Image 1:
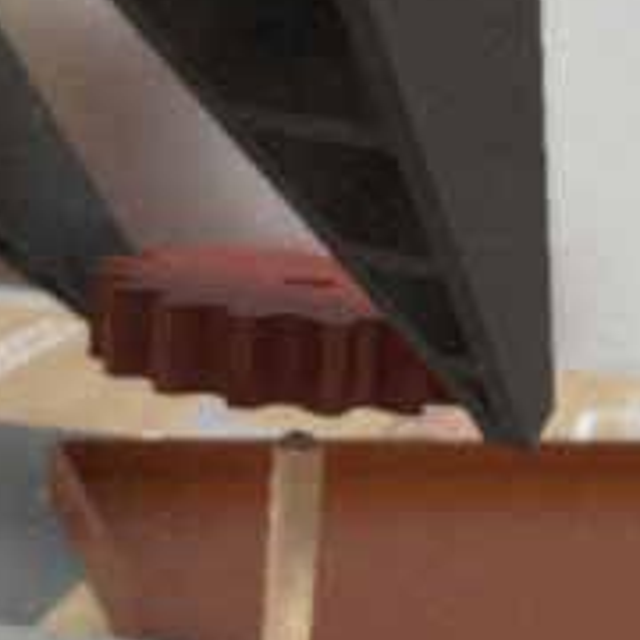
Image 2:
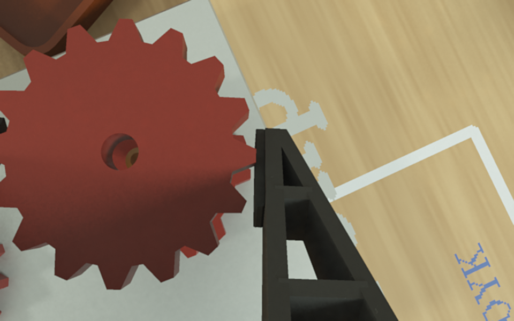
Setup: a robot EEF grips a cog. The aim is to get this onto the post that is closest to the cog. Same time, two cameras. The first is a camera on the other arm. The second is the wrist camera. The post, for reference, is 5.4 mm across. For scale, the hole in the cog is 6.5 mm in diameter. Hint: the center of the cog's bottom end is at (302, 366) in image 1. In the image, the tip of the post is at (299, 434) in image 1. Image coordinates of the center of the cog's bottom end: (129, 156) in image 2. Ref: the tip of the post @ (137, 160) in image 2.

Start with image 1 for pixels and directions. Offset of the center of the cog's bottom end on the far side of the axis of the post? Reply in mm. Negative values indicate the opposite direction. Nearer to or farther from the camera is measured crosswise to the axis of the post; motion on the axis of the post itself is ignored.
0
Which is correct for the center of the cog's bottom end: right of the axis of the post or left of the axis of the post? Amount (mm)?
0 mm
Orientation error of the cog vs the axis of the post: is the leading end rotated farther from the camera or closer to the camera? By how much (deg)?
0 deg
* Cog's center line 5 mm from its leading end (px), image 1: (305, 321)
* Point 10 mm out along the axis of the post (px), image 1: (305, 346)
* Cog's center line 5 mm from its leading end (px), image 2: (124, 154)
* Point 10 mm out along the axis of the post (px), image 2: (128, 155)
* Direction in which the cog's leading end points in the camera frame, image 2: [-0.03, 0.08, 1.00]
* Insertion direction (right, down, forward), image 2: [-0.03, 0.08, 1.00]
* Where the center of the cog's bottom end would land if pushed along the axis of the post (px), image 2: (136, 160)
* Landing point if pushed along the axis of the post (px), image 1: (297, 433)
